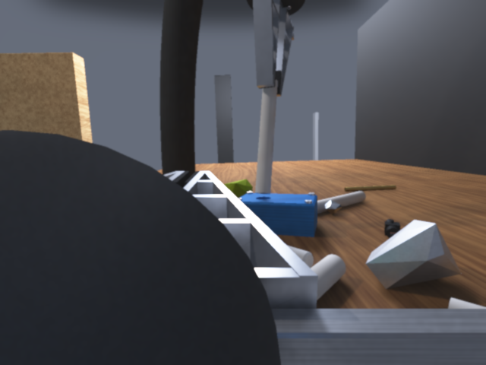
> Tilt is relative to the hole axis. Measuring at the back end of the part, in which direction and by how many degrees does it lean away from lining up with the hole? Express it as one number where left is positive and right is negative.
-5°

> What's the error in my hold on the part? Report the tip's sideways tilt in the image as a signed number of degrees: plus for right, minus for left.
-5°

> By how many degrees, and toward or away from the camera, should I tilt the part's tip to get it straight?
15 degrees, away from the camera.

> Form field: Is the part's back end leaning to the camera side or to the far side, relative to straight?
The back end leans 15° to the far side.

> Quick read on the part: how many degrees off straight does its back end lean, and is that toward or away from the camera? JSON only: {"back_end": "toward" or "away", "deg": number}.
{"back_end": "away", "deg": 15}
